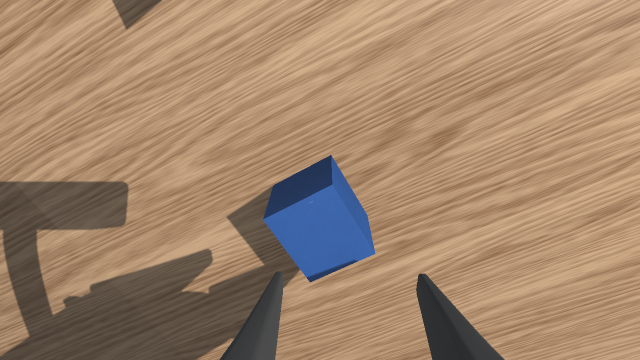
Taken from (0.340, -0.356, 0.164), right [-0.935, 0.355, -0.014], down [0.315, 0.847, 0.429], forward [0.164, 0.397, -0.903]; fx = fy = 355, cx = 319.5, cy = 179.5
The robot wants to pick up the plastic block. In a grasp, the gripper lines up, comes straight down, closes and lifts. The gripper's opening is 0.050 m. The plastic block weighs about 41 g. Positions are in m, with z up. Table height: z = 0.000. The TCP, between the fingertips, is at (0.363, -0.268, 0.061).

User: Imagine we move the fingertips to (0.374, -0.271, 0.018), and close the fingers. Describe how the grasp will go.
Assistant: It's held firmly, and lifts cleanly.
